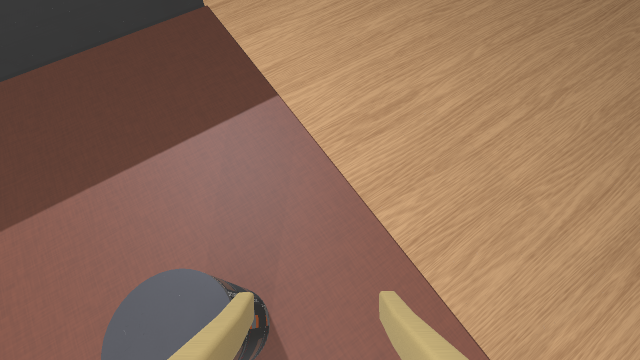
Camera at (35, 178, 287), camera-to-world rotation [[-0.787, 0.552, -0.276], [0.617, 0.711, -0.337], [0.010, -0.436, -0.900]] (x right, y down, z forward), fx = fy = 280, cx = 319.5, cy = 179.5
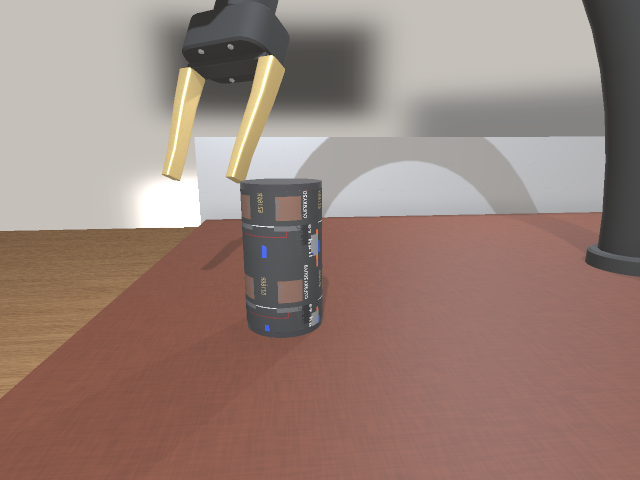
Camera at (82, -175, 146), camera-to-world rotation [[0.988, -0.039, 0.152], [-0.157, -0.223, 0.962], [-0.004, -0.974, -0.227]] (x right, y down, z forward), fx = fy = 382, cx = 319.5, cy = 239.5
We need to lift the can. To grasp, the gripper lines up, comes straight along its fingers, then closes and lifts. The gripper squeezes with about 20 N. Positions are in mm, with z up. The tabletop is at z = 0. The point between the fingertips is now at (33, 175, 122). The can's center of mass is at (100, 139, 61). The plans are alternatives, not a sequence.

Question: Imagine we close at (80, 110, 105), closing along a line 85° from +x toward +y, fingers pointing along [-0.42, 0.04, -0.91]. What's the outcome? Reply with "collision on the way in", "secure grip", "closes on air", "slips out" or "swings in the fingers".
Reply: collision on the way in

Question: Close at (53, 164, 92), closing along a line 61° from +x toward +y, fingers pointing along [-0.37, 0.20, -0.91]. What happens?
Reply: It slips out as the fingers close.

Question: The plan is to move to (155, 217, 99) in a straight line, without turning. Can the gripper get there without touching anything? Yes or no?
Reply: No
